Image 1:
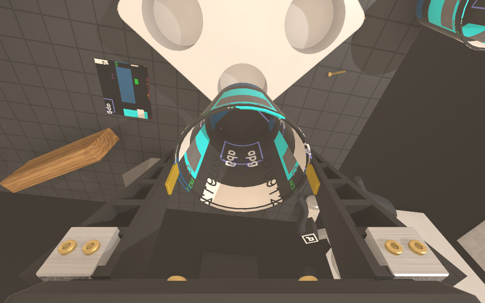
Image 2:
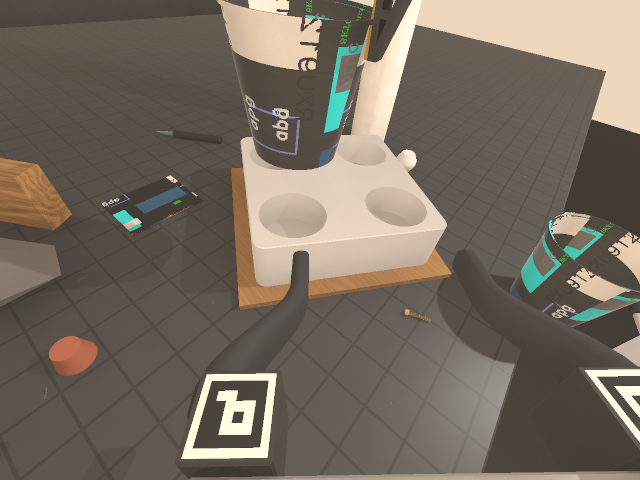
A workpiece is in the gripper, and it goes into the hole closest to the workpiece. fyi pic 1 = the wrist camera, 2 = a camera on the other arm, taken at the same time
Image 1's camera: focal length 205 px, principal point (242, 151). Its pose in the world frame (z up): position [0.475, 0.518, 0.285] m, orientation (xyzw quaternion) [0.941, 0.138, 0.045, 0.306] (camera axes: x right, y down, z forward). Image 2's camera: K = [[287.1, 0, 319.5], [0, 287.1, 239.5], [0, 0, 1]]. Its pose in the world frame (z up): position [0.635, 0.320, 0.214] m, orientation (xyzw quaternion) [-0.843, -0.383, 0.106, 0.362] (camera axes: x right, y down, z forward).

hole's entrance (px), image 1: (242, 89)
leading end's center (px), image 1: (242, 112)
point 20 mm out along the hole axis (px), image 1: (242, 96)
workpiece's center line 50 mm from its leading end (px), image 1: (242, 143)
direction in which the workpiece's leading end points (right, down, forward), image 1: [0.00, -0.59, 0.81]
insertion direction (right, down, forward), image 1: [0.00, -0.59, 0.81]
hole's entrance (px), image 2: (293, 213)
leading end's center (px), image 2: (295, 148)
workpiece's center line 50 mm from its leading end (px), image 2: (299, 66)
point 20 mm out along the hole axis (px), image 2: (294, 194)
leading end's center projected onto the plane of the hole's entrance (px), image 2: (292, 214)
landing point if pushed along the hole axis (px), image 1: (242, 90)

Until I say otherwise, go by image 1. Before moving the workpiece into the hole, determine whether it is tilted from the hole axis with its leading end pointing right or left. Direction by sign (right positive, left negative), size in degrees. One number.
0

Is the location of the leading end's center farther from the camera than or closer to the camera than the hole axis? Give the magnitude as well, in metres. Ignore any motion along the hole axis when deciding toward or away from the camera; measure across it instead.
farther, 0.0005 m

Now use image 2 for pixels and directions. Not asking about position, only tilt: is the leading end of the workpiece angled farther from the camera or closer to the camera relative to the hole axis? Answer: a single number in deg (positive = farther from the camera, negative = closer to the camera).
0
